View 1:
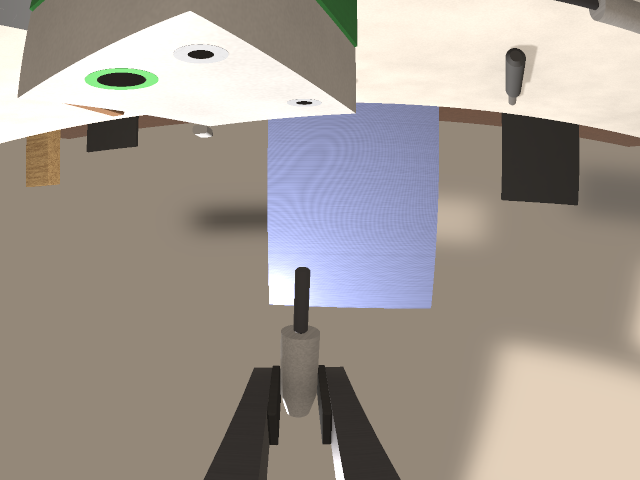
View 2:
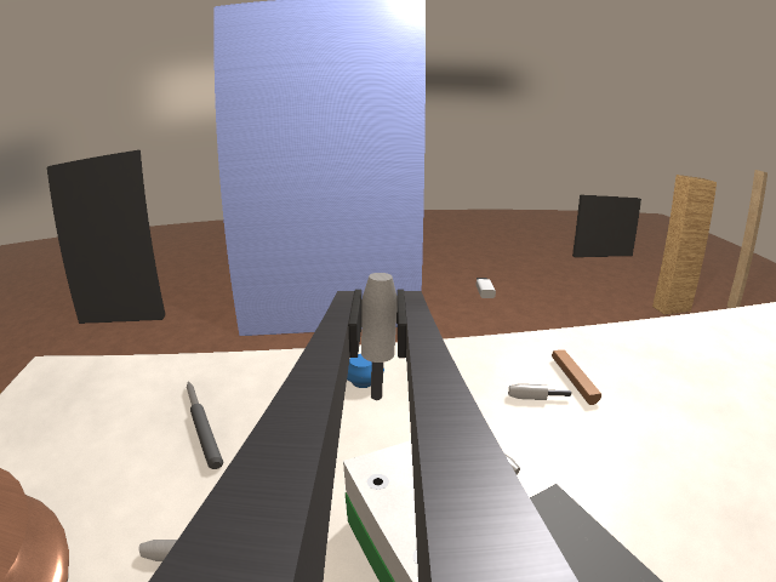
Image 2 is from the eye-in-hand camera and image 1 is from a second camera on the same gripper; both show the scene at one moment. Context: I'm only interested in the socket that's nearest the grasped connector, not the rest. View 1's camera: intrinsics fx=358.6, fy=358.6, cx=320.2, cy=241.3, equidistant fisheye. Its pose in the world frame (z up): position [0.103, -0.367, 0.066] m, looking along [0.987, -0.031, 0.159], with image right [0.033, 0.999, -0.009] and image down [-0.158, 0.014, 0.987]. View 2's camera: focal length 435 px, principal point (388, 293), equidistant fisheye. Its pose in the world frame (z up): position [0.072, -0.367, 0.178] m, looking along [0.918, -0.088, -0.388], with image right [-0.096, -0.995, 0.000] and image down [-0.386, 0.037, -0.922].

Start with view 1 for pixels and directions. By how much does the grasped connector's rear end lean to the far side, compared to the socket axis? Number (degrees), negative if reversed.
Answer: 0

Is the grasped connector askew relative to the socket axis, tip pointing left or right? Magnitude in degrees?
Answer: 2° right

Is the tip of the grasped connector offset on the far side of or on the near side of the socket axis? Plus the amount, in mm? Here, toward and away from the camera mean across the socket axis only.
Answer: 0.5 mm to the far side

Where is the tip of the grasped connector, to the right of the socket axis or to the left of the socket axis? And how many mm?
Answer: 0.1 mm left
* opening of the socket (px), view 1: (304, 102)
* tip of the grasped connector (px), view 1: (302, 268)
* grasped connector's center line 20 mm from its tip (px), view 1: (300, 338)
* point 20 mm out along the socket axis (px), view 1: (303, 180)
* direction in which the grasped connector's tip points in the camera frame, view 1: [0.05, -0.99, -0.15]
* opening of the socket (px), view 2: (378, 481)
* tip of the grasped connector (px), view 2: (376, 398)
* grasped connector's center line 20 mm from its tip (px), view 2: (378, 348)
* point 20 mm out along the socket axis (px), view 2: (377, 446)
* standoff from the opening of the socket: 42.5 mm
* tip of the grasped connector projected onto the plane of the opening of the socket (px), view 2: (378, 480)
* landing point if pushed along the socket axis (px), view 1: (304, 103)

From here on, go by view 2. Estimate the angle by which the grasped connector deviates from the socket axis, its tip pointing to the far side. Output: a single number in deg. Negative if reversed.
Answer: 0
